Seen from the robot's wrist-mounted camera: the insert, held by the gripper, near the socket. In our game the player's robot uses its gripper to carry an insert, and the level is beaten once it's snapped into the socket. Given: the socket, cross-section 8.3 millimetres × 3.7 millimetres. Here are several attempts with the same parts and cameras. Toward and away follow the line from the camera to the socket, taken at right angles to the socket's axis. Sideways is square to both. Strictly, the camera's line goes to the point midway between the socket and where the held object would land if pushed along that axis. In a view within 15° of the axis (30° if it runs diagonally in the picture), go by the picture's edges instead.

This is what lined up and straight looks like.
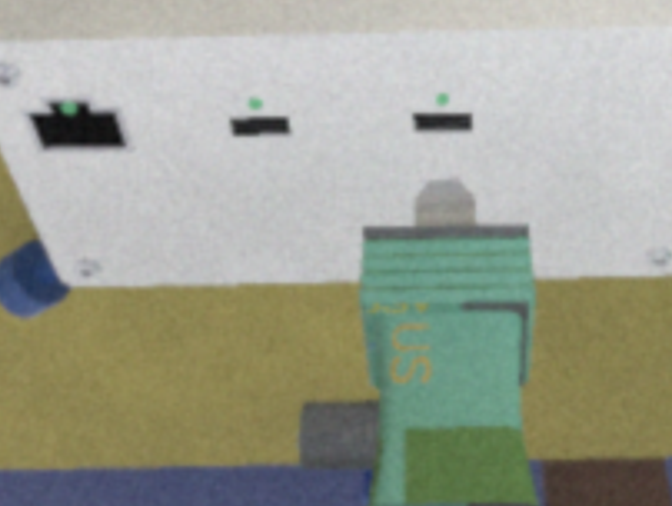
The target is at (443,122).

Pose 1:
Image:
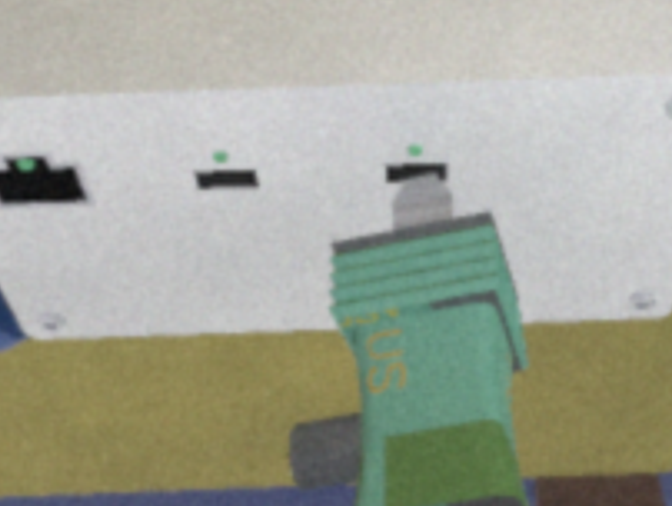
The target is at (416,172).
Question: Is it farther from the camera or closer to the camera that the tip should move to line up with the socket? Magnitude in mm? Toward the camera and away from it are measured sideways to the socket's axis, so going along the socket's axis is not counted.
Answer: farther, 2.7 mm

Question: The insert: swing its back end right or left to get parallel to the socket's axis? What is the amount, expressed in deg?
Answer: left, 2°

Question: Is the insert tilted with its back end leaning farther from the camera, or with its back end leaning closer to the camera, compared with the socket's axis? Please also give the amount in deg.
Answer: farther, 1°

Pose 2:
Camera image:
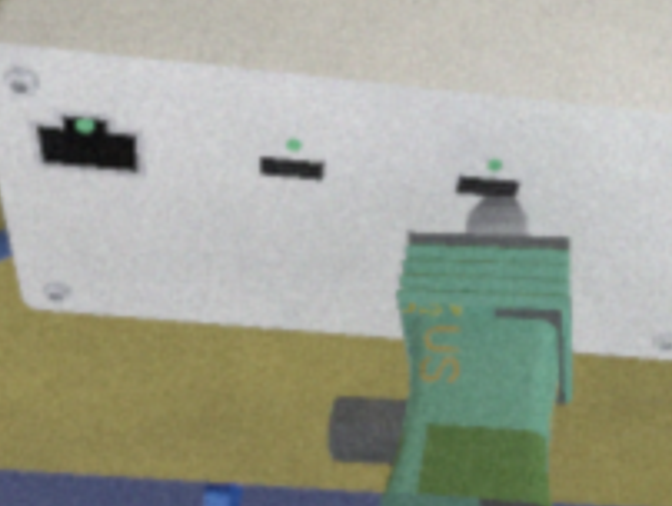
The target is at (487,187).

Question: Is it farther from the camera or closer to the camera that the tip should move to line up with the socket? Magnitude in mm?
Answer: closer, 2.3 mm

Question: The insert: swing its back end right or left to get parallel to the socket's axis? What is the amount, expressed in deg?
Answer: right, 7°

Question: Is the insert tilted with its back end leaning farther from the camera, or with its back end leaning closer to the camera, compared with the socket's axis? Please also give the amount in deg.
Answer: closer, 5°

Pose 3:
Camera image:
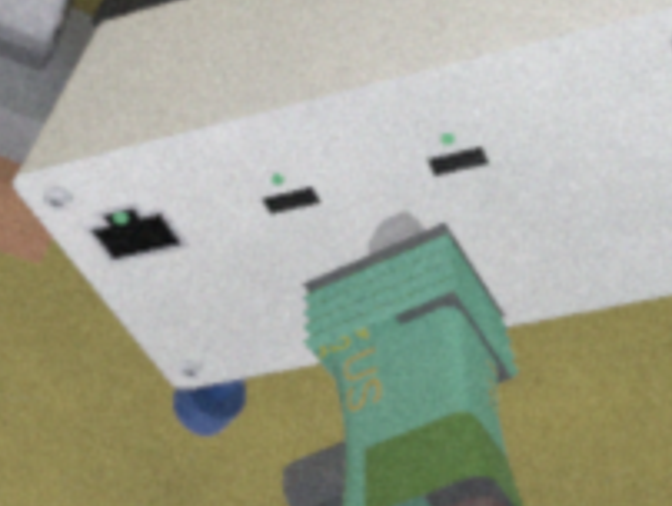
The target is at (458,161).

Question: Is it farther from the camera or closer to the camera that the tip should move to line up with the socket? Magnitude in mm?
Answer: closer, 2.8 mm

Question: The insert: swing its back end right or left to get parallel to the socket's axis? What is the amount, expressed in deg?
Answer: left, 8°

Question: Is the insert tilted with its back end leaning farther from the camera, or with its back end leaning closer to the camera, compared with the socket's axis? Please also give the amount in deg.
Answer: closer, 3°

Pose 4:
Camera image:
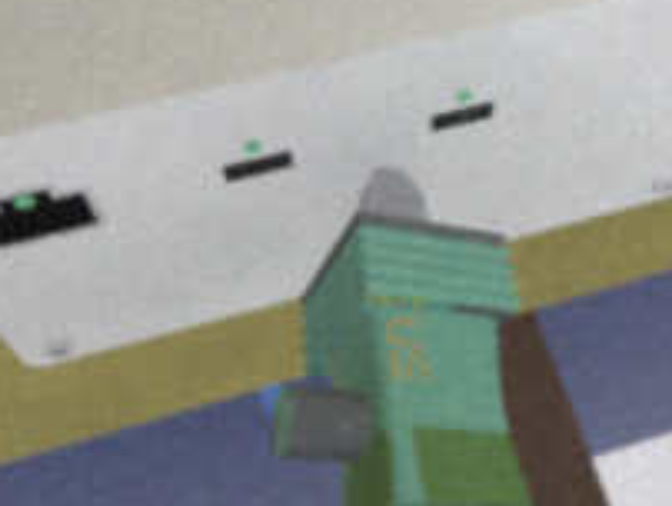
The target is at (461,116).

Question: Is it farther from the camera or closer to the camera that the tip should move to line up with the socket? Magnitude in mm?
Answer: closer, 5.4 mm

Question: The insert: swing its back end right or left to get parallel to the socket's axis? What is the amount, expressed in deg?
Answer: right, 7°

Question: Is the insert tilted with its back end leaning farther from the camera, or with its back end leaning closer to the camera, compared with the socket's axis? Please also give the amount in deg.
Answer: closer, 8°

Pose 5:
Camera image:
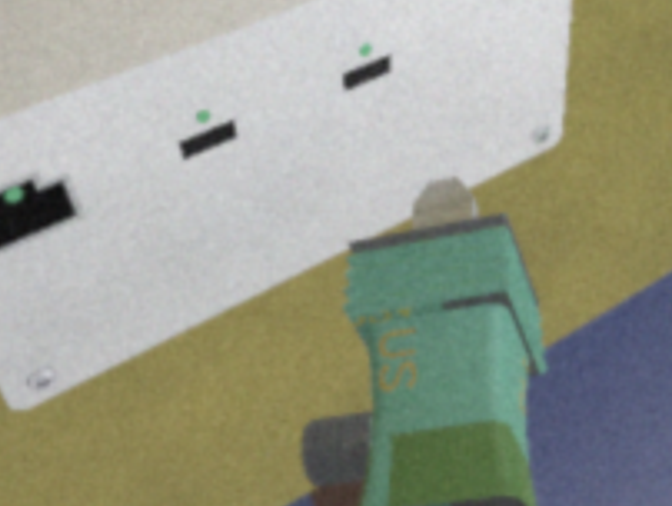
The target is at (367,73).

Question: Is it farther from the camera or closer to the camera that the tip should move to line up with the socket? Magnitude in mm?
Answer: farther, 2.6 mm

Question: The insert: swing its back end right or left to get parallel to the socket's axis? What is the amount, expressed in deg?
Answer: right, 29°

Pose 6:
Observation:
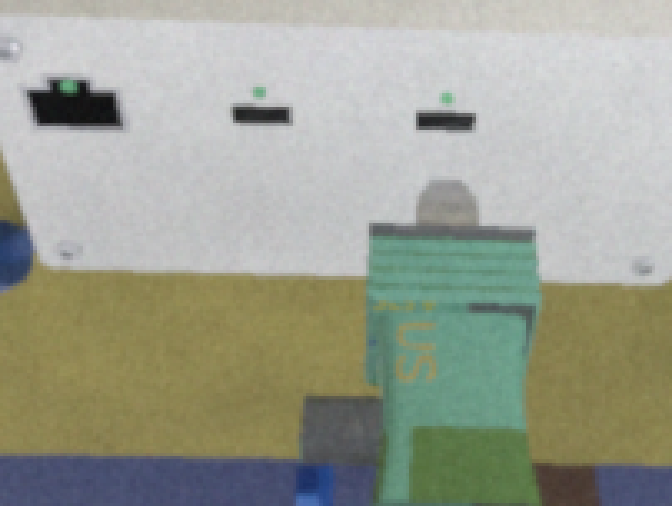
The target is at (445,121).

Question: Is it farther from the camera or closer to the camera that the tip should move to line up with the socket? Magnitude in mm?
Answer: 0.0 mm

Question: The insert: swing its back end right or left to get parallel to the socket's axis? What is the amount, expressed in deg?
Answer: 0°

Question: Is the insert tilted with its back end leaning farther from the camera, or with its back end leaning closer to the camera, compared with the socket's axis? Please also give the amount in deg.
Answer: 0°

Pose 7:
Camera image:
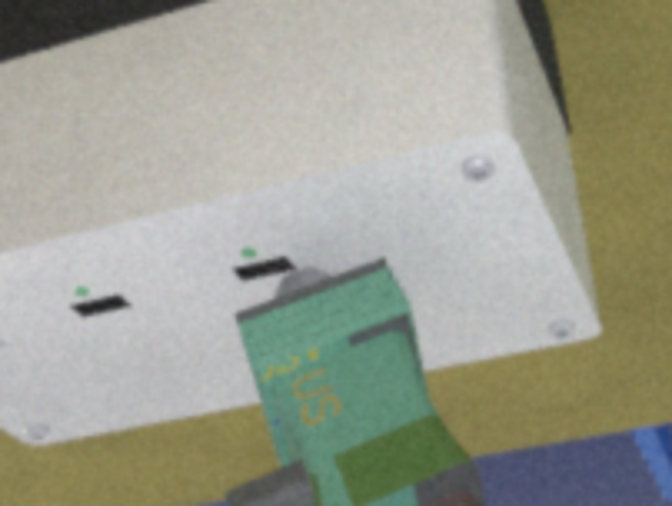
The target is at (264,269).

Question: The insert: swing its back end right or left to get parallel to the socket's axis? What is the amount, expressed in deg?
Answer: left, 16°

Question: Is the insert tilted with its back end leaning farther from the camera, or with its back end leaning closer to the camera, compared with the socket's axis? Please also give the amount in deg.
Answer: closer, 24°
